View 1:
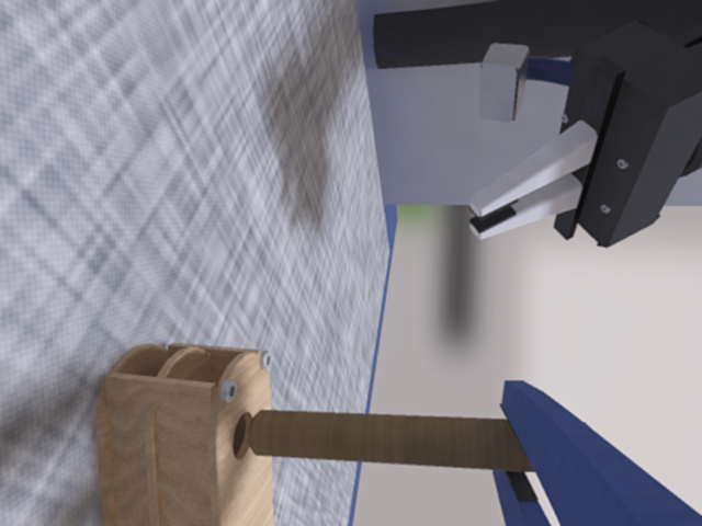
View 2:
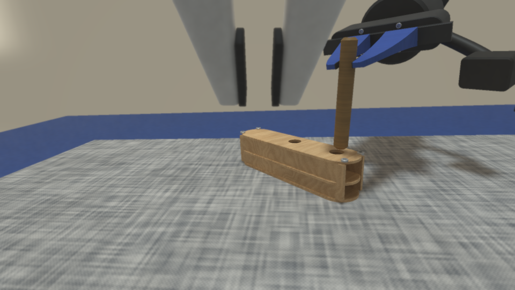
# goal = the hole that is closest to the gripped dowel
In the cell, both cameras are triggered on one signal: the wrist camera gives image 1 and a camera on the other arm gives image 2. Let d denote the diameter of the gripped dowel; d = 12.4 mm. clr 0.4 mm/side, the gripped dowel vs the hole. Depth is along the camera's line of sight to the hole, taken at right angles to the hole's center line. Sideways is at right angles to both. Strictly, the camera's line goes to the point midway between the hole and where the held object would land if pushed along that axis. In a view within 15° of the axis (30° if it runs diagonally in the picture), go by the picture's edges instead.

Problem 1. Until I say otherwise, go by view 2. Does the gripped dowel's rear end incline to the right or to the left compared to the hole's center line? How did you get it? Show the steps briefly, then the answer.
Tip at (340, 147)
50 mm back along its center line: (345, 90)
If it were straight, that would be at (343, 90)
The difference has a component of 2.0 px to the right
At about 1.28 px/mm, that's 2.0 / 1.28 = 1.6 mm
Its rear end leans asin(1.6 / 50) = 2° that way, so its tip points to the left
Answer: Right
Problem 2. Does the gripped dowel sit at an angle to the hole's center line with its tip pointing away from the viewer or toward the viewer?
Away
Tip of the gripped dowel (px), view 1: (253, 431)
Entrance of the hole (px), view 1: (243, 435)
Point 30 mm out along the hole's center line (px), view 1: (343, 448)
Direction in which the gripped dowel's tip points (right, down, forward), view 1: [-0.98, 0.03, 0.20]
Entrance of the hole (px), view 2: (336, 151)
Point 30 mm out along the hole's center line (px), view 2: (338, 118)
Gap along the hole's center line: 4.0 mm
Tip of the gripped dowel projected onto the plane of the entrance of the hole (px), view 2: (340, 152)
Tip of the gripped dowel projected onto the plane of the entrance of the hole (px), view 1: (240, 430)
